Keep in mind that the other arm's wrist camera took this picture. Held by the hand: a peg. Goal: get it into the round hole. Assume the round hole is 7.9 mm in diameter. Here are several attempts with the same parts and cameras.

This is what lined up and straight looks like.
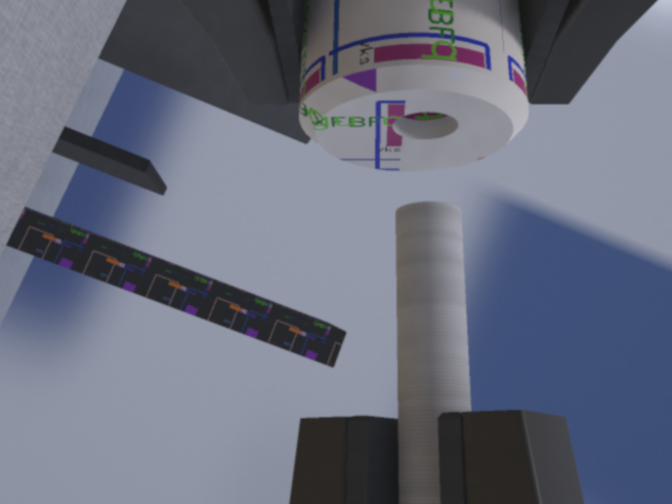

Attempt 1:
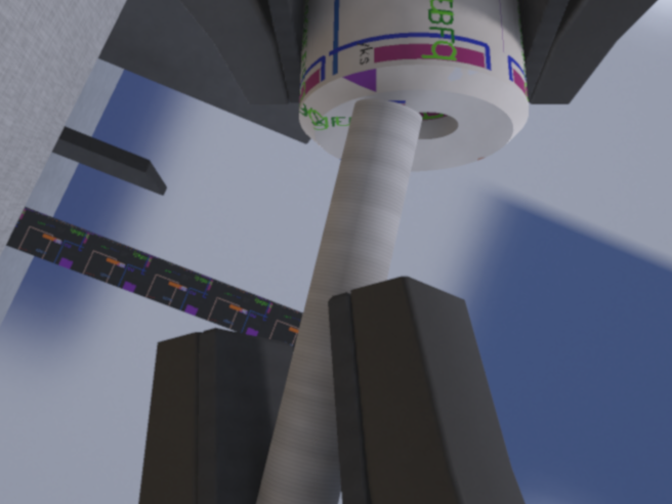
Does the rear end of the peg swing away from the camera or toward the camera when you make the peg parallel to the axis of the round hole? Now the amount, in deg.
toward, 7 degrees

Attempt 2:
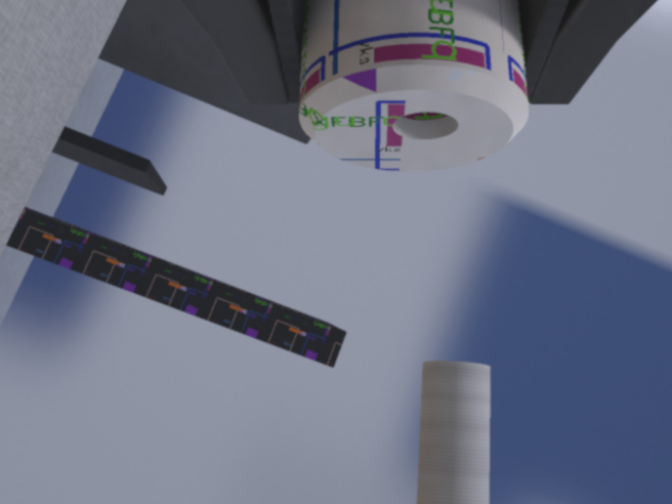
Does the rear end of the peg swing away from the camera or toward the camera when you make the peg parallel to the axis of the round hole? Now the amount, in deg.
toward, 1 degree

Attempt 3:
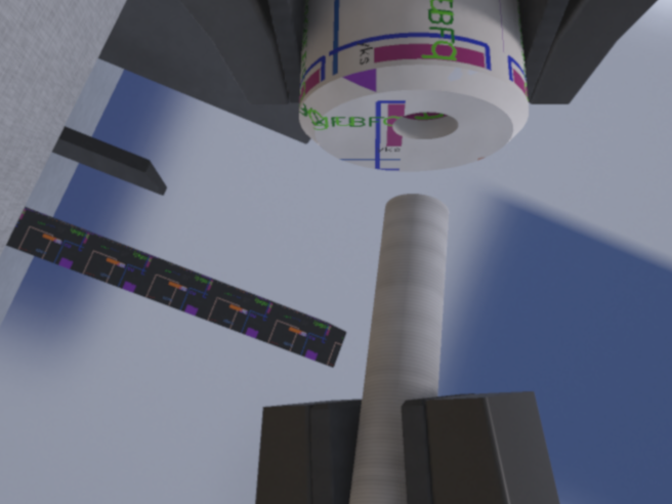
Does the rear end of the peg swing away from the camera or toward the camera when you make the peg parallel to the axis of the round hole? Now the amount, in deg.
away, 12 degrees

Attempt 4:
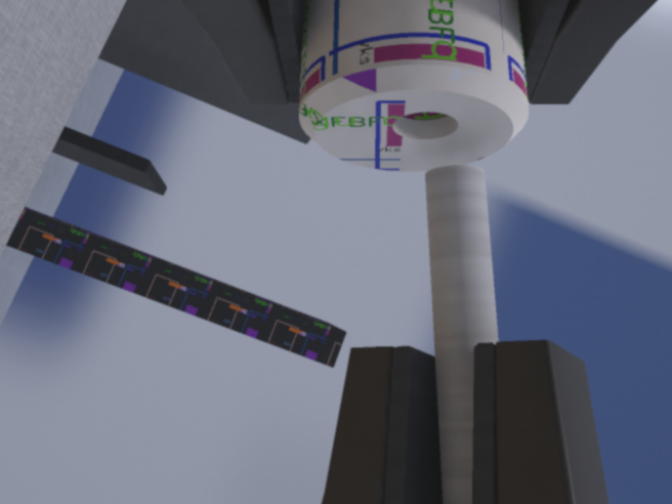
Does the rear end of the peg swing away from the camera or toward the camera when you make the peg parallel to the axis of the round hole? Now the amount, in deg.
toward, 6 degrees
